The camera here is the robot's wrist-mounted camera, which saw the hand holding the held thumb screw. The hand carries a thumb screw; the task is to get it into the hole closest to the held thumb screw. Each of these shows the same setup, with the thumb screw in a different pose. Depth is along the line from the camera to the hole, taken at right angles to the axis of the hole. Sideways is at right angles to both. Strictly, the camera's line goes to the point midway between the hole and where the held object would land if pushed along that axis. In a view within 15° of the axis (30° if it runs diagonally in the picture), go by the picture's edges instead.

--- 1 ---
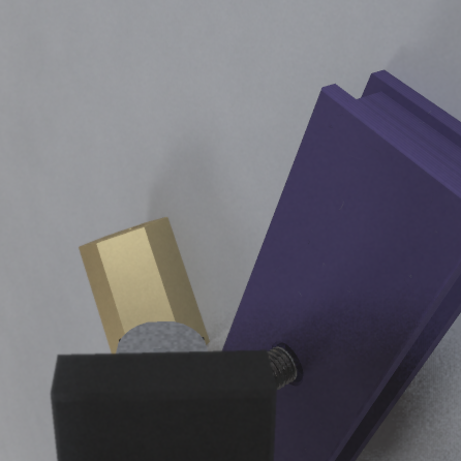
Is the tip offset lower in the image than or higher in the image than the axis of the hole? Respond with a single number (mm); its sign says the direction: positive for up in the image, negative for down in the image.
0.2

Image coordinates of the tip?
(285, 363)

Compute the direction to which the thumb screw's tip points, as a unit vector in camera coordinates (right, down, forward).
[0.84, -0.20, 0.50]

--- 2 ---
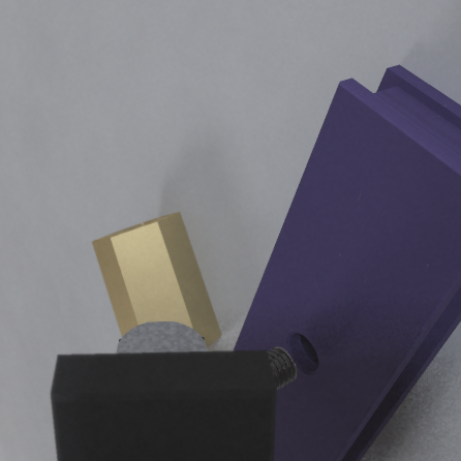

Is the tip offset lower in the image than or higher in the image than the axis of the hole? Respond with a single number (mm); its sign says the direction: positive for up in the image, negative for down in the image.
0.0

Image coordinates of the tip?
(285, 363)

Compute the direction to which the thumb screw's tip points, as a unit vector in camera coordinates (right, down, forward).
[0.84, -0.20, 0.50]

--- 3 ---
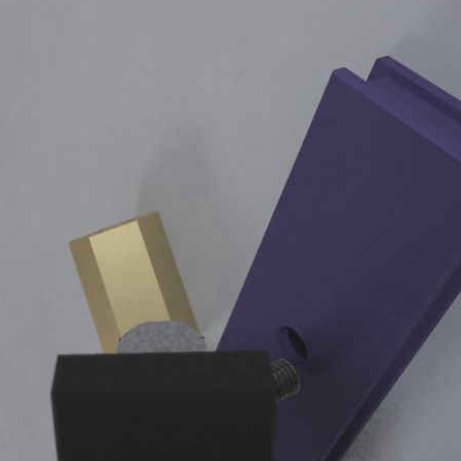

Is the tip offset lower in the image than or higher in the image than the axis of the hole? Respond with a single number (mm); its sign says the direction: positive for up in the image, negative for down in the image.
-4.7

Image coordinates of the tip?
(288, 375)

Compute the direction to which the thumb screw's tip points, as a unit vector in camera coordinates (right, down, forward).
[0.87, -0.12, 0.48]

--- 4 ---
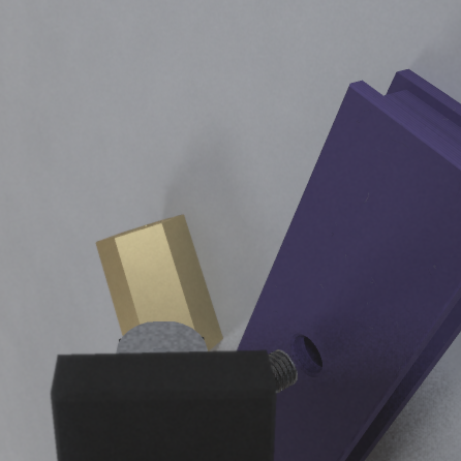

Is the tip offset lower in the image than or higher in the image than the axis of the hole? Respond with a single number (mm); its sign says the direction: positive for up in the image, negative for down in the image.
-0.1

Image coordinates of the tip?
(285, 366)

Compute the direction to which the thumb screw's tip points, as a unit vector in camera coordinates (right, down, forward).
[0.85, -0.18, 0.50]

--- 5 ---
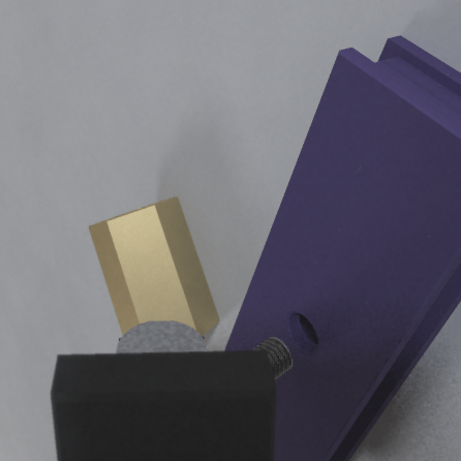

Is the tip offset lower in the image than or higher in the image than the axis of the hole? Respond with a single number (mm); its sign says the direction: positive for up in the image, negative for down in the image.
-1.4

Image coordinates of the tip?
(280, 352)

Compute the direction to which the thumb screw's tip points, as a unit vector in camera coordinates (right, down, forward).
[0.81, -0.26, 0.53]

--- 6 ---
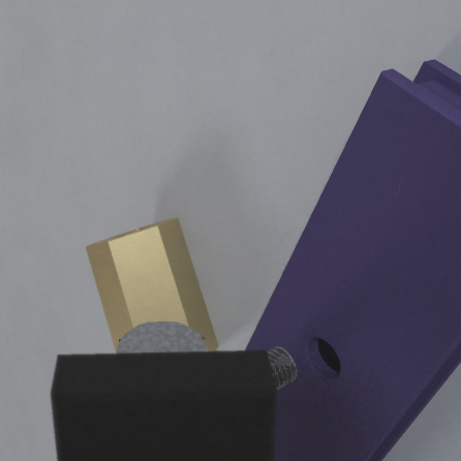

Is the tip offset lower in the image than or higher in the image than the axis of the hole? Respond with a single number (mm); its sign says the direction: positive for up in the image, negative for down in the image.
3.1

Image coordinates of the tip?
(285, 363)

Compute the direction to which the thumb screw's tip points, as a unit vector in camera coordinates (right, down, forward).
[0.84, -0.20, 0.50]
